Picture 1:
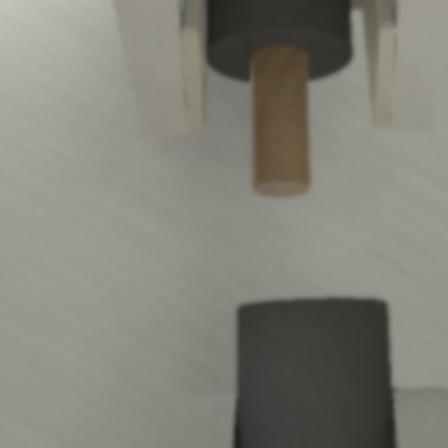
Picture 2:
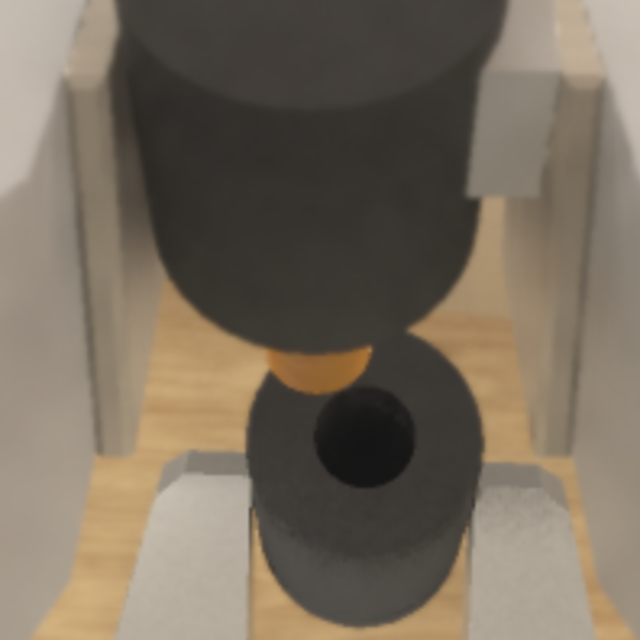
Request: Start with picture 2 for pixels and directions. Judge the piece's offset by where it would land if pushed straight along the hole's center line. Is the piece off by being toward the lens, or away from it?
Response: Away from the lens, 2 mm.
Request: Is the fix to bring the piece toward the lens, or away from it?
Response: Toward the lens, 2 mm.
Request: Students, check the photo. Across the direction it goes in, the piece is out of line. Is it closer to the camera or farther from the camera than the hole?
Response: Farther
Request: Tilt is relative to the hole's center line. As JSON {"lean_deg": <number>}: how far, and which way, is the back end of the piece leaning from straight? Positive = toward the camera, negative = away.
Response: {"lean_deg": -7.1}
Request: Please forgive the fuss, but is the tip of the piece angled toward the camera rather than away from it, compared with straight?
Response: Yes
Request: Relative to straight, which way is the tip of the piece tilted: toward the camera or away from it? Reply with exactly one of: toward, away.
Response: toward
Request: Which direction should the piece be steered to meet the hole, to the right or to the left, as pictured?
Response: It should be steered to the right.
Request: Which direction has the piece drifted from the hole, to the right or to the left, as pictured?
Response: It has drifted to the left.
